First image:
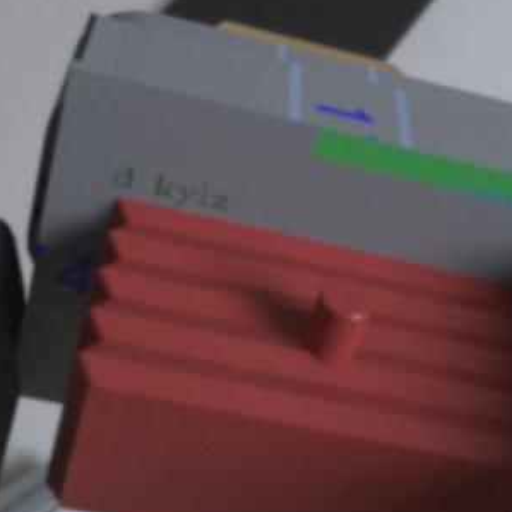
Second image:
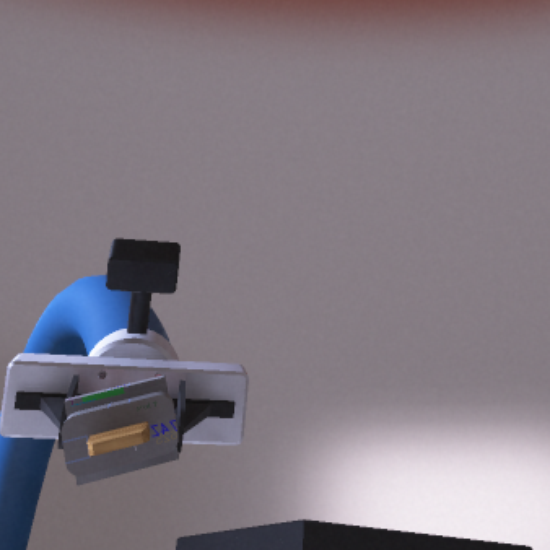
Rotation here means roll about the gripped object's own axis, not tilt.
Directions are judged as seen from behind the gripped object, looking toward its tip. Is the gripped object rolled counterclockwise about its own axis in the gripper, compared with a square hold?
no
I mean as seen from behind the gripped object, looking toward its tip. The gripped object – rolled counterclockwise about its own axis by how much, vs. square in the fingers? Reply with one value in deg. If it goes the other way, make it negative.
-16.2
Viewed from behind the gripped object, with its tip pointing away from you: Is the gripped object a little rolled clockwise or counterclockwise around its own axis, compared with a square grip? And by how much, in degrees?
clockwise, 16.2°
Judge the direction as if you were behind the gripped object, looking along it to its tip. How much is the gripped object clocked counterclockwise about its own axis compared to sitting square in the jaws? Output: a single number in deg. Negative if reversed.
-16.2
